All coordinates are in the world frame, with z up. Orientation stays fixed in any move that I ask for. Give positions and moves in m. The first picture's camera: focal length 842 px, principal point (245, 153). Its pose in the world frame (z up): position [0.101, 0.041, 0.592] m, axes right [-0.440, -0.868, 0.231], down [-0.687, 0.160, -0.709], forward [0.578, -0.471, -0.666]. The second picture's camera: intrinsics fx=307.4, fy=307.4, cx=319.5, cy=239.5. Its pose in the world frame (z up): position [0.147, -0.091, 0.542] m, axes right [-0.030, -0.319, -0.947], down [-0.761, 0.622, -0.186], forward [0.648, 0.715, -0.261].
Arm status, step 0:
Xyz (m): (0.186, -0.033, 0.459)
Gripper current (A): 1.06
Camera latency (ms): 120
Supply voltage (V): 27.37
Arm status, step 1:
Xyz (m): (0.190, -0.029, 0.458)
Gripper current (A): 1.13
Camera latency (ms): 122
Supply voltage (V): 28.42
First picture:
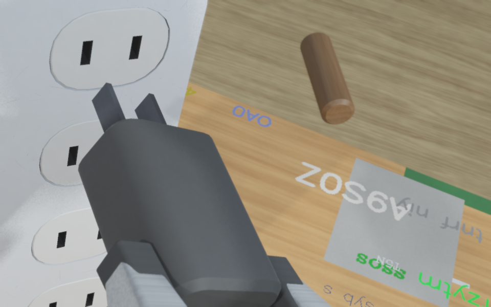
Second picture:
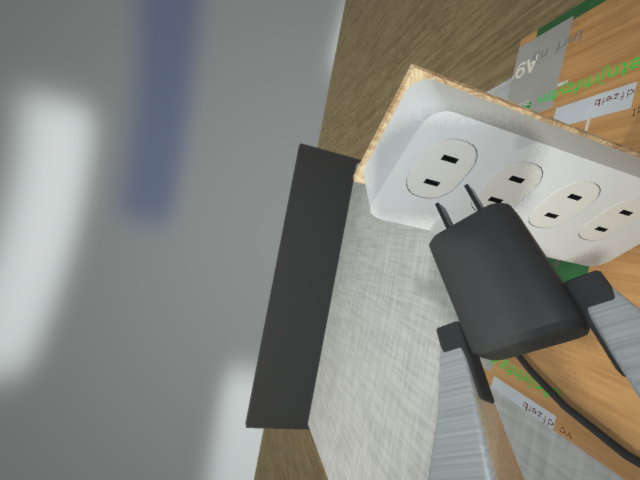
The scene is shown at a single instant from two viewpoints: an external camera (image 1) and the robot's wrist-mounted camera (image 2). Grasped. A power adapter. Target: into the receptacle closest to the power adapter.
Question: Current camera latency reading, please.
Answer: 122 ms

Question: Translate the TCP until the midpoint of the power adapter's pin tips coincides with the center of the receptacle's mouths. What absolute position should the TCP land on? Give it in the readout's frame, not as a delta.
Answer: (0.203, -0.031, 0.461)

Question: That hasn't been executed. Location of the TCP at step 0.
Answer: (0.186, -0.033, 0.459)
